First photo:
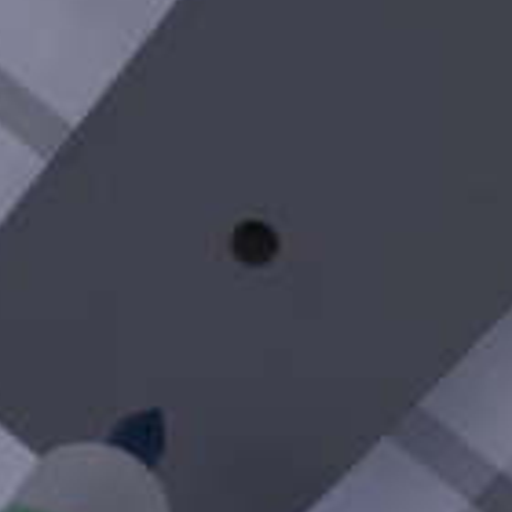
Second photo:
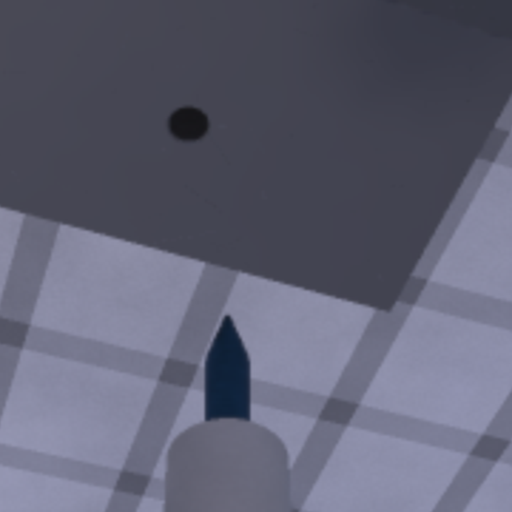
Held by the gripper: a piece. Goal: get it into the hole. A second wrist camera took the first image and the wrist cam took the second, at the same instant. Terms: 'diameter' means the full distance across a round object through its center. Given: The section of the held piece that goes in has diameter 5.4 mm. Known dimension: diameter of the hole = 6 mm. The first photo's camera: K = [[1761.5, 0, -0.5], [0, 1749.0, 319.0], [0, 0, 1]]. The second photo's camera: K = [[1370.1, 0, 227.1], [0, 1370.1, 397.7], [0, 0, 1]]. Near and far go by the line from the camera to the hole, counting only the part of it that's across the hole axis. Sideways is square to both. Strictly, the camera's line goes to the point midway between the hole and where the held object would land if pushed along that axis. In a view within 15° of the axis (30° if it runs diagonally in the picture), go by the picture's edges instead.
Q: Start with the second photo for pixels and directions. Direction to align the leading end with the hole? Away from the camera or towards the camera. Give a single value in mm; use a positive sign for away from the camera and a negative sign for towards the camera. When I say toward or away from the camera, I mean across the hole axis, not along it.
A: -0.3
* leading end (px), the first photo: (157, 410)
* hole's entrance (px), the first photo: (254, 244)
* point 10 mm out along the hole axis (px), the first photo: (239, 268)
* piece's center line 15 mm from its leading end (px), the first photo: (122, 467)
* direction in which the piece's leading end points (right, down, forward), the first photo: [0.31, -0.33, 0.89]
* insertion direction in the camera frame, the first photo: [0.31, -0.33, 0.89]
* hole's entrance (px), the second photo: (188, 125)
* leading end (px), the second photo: (227, 317)
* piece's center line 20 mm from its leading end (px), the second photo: (227, 428)
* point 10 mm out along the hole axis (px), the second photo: (187, 163)
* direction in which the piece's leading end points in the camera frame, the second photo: [0.00, -0.70, 0.72]
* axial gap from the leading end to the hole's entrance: 43.4 mm
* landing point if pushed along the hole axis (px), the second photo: (227, 128)
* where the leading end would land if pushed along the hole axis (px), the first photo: (235, 283)
